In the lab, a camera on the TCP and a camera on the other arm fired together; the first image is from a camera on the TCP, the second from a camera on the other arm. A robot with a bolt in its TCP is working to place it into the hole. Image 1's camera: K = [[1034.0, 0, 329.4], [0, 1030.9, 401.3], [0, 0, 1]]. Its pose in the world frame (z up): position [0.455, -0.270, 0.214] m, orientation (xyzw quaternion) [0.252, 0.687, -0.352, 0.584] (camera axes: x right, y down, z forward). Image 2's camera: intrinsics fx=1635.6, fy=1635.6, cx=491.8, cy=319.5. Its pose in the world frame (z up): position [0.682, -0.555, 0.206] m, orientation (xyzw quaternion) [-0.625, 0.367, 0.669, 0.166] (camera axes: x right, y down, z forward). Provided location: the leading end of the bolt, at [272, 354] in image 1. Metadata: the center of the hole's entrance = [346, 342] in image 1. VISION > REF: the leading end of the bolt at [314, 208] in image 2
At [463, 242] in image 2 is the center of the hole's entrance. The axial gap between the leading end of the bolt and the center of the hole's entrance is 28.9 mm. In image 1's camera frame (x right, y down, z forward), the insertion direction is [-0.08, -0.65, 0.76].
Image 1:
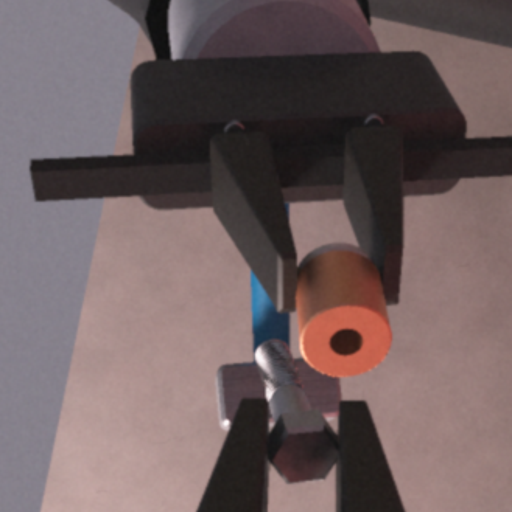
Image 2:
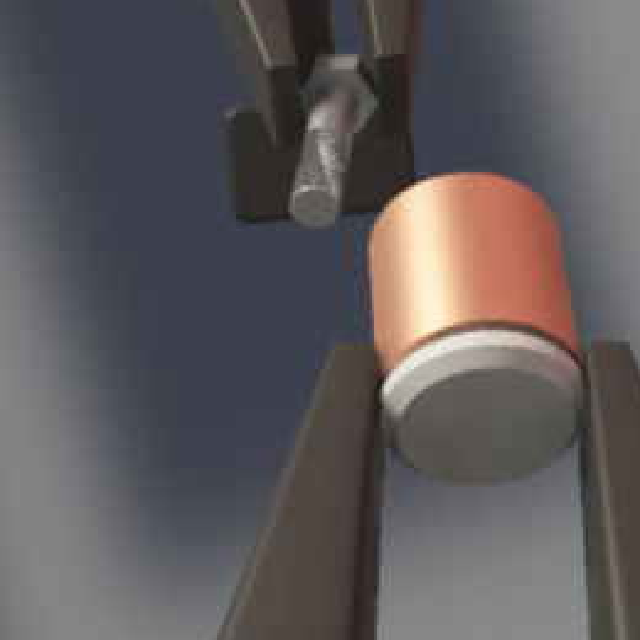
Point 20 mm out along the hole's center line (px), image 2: [448, 115]
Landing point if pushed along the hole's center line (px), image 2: [319, 389]
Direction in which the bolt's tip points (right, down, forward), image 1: [-0.20, -0.50, 0.85]
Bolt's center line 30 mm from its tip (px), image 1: [304, 451]
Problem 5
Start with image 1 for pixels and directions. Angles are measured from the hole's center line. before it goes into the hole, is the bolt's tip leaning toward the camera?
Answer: no
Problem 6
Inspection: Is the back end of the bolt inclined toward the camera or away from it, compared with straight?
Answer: The back end is inclined 9° toward the camera.
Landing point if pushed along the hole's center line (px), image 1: [267, 259]
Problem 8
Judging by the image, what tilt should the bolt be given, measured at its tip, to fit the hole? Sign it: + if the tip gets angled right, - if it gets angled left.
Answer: 8°
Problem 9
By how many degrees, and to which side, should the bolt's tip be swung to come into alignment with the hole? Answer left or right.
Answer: 8 degrees, right
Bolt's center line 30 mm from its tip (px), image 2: [339, 89]
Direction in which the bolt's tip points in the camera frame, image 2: [-0.02, 0.58, -0.81]
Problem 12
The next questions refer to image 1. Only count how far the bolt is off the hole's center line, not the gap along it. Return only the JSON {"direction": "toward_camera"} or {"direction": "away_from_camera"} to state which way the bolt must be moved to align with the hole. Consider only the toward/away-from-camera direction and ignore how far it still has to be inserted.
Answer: {"direction": "away_from_camera"}
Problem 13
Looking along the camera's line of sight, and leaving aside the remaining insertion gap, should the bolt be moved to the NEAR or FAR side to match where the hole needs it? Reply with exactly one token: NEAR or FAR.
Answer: FAR
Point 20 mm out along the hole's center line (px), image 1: [356, 407]
